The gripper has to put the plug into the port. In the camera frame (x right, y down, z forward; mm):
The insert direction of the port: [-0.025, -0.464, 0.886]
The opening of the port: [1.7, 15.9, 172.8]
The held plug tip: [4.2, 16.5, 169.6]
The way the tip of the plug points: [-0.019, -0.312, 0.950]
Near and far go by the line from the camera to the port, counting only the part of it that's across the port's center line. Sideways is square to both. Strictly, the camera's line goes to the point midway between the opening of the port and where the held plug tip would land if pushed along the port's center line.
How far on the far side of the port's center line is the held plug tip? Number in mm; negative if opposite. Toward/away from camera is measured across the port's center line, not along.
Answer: -0.8
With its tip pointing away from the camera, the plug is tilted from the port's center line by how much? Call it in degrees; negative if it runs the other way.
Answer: 9.5
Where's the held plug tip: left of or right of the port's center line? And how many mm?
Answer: Right, 2.5 mm
